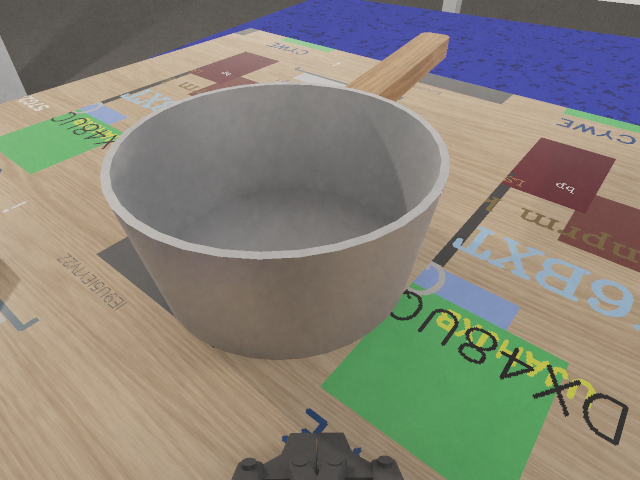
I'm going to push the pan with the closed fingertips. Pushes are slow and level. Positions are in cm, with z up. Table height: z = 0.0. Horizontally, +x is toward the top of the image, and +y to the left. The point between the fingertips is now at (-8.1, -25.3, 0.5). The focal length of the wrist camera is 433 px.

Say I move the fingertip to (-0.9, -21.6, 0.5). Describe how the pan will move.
It slides, and turns clockwise by about 15° (seen from above).
